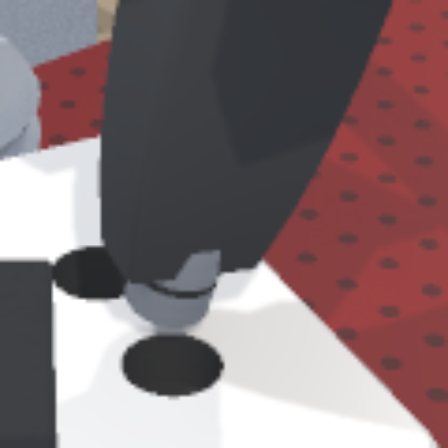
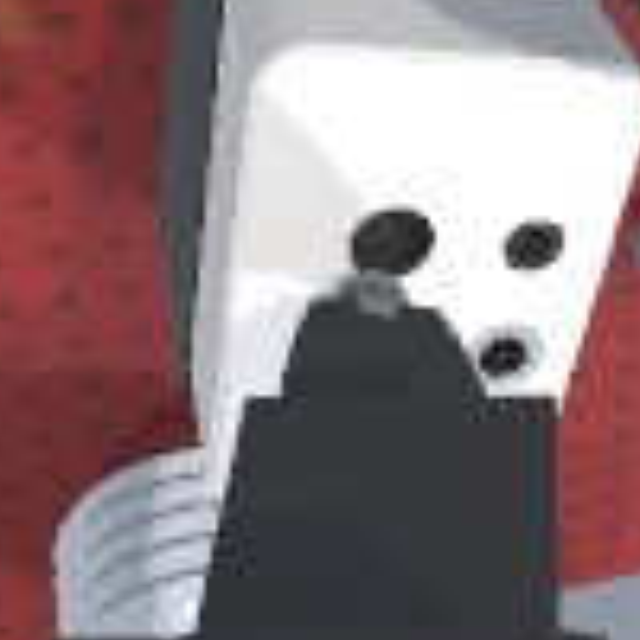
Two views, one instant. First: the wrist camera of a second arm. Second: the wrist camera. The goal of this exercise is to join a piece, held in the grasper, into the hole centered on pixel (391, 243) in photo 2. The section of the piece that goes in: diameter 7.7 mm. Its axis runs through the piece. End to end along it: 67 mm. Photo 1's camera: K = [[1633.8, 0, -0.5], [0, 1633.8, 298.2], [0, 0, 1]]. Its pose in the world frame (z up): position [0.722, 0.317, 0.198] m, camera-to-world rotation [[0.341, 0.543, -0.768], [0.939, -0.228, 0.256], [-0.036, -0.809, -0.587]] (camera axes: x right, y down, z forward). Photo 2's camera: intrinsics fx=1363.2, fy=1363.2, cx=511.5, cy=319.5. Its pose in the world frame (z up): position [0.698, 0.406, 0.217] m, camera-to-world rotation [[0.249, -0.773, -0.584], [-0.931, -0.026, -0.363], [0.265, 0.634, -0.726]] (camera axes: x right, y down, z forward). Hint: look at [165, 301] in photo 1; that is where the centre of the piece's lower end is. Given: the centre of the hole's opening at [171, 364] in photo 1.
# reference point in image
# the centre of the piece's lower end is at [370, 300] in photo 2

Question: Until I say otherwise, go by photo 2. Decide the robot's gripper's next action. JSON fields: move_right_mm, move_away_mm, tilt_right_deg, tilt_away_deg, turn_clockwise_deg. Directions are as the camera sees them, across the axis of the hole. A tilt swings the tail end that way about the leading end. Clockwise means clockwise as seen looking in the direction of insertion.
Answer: {"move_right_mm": 3.8, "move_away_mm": -4.0, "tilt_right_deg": 6, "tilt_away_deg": 10, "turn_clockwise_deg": 0}
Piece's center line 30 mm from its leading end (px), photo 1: [251, 8]
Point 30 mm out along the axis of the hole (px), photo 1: [182, 59]
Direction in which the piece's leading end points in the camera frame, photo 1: [-0.16, 0.77, 0.62]
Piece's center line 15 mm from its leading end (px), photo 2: [377, 384]
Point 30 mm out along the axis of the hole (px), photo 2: [461, 451]
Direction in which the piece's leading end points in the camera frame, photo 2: [-0.13, -0.53, 0.84]
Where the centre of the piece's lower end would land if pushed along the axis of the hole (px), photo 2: [365, 284]
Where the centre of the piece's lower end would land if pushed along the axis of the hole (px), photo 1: [165, 326]
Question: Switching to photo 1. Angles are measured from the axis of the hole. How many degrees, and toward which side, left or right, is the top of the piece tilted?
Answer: 12 degrees, right
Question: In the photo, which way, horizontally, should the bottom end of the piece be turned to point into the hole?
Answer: Right
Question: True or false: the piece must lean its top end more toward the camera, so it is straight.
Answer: False
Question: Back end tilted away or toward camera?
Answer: toward
